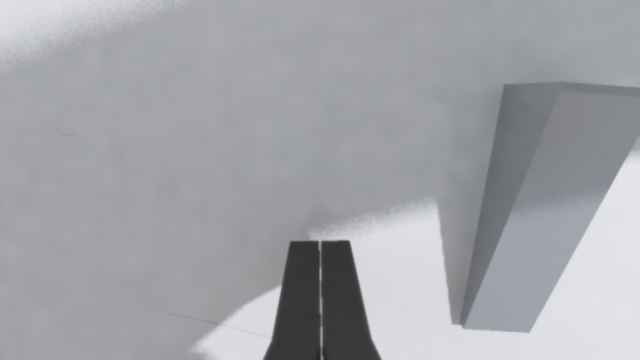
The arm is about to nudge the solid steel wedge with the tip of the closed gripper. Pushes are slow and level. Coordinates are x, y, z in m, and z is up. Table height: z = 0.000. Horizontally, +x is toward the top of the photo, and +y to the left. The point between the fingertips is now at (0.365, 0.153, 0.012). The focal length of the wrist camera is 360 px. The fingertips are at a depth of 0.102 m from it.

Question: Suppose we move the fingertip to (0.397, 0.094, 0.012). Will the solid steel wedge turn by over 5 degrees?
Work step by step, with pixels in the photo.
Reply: The push goes from (320, 259) to (544, 145).
In the photo, it goes mostly right.
The center of mass is at (538, 191). Projected to the push's height, it's at (545, 194).
The push's line passes above the center of mass.
Pushing right, above the center of mass, turns it clockwise.
Answer: Yes.
